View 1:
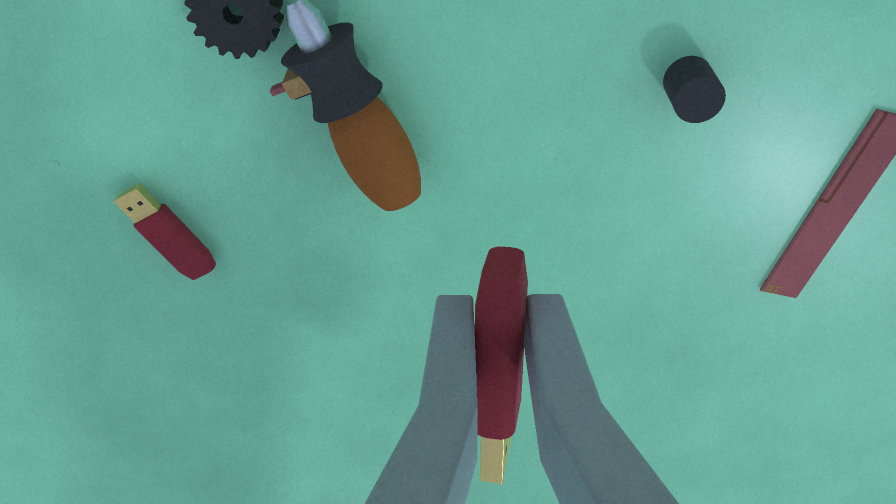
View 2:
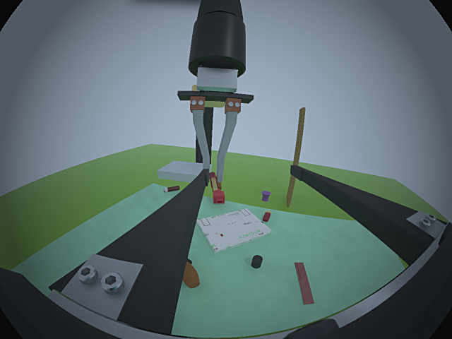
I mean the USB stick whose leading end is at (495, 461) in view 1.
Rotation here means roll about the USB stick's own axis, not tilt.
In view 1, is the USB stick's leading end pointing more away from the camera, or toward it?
Away
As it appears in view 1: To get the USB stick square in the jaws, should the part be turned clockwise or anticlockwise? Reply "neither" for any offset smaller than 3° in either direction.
Anticlockwise
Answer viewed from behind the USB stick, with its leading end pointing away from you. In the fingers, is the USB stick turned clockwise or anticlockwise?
Clockwise
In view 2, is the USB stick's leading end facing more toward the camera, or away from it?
Toward
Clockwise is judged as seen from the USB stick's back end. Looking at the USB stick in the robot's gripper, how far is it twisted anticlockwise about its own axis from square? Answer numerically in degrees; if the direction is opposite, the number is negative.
-11
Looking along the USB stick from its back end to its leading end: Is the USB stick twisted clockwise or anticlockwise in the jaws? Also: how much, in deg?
11° clockwise
